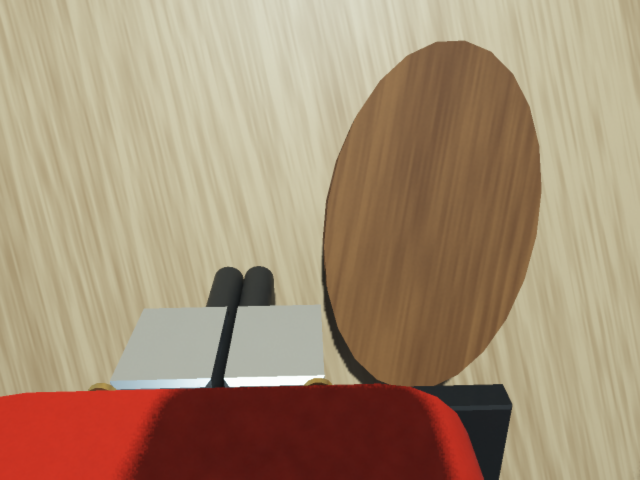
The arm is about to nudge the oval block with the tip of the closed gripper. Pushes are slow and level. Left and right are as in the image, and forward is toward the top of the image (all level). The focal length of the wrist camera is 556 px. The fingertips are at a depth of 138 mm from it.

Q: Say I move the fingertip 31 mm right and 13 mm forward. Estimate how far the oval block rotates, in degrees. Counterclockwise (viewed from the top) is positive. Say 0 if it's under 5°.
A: 0

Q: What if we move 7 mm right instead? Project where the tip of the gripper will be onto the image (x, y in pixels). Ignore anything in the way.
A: (275, 297)

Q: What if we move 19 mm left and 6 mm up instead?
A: (163, 301)
